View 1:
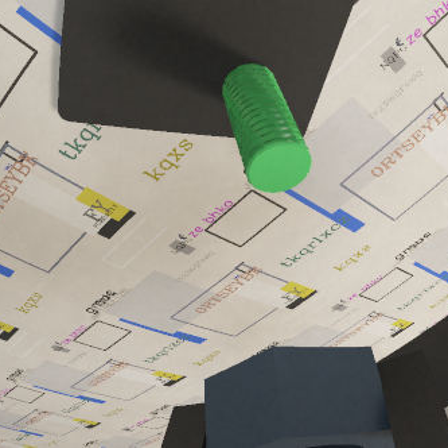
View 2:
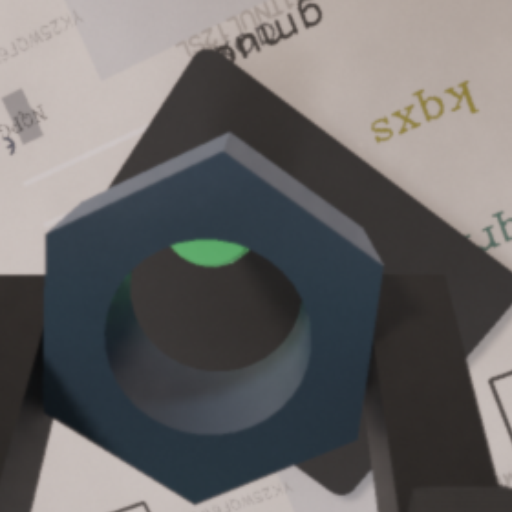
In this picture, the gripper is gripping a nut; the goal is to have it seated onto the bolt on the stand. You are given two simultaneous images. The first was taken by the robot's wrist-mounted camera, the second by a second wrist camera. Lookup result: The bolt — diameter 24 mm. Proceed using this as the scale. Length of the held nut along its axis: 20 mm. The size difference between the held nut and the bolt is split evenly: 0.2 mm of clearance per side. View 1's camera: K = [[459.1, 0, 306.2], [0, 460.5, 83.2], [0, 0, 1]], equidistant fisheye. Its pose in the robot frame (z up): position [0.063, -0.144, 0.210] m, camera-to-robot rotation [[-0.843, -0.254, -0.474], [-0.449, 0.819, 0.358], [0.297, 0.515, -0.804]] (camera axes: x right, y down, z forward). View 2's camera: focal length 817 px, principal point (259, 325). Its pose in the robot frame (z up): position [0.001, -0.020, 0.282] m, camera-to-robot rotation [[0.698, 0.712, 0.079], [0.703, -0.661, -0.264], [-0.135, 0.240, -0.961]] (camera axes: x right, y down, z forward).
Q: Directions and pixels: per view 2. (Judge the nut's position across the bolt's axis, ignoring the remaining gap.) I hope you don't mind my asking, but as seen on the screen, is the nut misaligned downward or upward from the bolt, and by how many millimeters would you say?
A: Downward, 2 mm
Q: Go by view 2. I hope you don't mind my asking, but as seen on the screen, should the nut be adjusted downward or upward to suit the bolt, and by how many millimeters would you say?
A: Upward, 2 mm
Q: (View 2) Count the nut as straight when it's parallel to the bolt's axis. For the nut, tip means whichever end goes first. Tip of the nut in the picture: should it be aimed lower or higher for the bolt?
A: lower
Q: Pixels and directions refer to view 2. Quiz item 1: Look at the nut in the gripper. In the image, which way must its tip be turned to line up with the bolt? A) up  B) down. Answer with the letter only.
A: B
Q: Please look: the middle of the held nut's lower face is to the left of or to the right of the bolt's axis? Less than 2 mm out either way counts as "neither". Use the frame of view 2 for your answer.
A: right
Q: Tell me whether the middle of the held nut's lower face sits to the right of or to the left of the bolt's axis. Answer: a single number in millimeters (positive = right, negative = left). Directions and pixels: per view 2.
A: +16
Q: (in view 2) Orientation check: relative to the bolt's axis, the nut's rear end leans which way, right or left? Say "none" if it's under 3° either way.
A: right
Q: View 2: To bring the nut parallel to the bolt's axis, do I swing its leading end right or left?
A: right
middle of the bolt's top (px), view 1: (280, 169)
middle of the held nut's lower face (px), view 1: (296, 382)
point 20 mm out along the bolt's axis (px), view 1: (296, 211)
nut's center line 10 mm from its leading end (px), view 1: (302, 419)
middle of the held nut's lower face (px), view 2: (216, 291)
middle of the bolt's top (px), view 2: (208, 216)
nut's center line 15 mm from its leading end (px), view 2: (210, 326)
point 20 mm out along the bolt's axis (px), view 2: (189, 227)
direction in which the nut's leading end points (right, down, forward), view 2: [0.00, -0.32, 0.95]
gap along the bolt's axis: 72 mm
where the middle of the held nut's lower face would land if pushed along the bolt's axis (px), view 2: (276, 228)
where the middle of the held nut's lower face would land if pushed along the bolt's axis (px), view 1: (236, 183)
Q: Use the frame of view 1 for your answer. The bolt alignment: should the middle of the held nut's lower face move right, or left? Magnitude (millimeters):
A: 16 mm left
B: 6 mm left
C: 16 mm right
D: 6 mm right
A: C
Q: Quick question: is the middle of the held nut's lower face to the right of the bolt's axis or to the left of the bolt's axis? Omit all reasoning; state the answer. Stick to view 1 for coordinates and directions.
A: left
